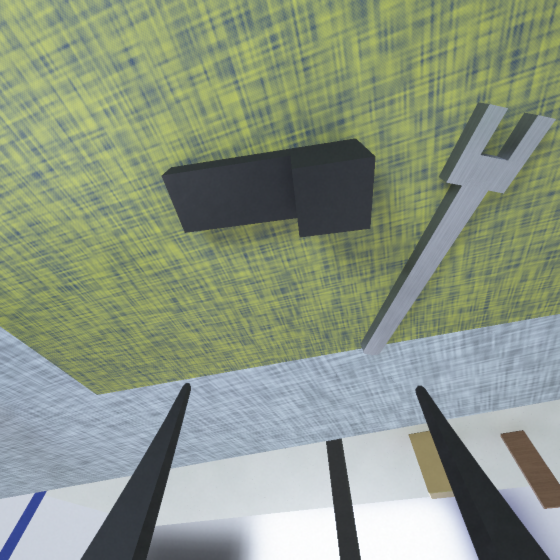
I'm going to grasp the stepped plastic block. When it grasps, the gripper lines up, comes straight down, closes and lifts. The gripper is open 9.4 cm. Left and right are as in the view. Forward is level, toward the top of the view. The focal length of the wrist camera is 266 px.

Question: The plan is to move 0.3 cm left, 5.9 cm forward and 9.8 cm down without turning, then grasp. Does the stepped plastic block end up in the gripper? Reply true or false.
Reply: true
